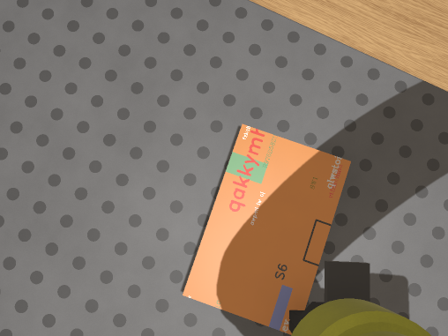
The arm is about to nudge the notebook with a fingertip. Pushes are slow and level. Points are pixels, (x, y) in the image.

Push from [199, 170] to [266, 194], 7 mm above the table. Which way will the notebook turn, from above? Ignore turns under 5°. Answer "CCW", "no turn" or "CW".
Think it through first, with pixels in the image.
In the image, it goes mostly right.
The center of mass is at [267, 226].
The push's line passes above the center of mass.
Pushing right, above the center of mass, turns it clockwise.
Answer: CW
